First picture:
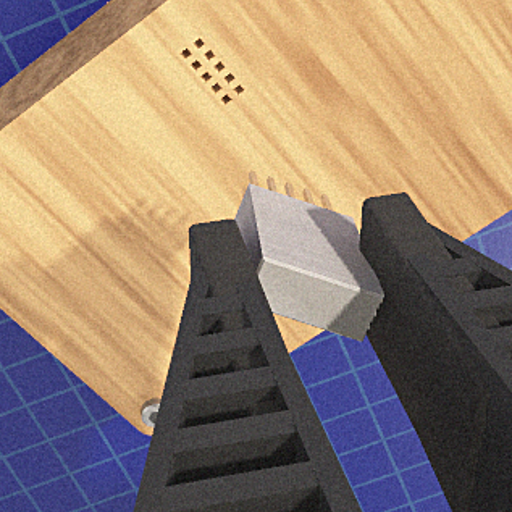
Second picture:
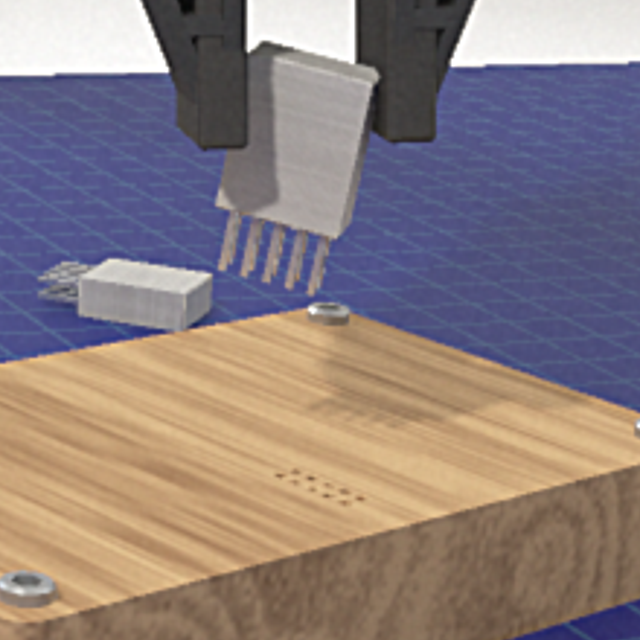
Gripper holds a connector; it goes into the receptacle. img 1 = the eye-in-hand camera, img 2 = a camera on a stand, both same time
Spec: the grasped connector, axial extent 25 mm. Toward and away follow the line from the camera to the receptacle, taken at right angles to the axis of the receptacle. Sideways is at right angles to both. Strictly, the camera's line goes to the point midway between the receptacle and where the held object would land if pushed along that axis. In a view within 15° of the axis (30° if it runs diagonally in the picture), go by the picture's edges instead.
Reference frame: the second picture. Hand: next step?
Swing the connector's back end 7° left and 5° away from the camera, pivoting on its tip. Twist it 32° clockwise, as seen from its back end. Shift the connector 0.008 m right and 0.007 m toward the camera. Then push it straight in.
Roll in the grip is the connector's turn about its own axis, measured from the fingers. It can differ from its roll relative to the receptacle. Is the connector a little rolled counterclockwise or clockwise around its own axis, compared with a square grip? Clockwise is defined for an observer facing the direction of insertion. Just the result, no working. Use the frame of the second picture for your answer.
Clockwise
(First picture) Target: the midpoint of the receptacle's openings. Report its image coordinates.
(212, 72)
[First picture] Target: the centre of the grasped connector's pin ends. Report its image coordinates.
(284, 193)
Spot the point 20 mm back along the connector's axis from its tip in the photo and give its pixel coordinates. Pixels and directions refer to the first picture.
(306, 276)
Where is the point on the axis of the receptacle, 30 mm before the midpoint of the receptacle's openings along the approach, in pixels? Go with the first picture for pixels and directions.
(250, 178)
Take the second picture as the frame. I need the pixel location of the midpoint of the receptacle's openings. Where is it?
(321, 486)
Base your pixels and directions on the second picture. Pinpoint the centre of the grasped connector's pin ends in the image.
(269, 278)
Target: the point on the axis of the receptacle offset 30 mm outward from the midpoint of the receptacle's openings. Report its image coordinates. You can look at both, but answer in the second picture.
(347, 217)
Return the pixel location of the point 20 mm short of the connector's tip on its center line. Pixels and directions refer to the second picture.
(307, 102)
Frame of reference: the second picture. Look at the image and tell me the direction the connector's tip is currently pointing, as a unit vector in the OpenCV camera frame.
[-0.18, 0.88, 0.45]
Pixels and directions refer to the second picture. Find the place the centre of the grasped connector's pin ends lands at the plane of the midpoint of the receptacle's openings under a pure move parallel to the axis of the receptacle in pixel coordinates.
(253, 458)
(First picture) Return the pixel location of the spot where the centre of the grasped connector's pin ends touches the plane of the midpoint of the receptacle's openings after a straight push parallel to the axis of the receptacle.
(254, 119)
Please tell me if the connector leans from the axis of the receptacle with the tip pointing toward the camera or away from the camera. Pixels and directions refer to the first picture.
Away
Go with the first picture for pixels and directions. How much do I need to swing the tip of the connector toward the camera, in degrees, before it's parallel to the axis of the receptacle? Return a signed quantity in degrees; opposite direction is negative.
+8
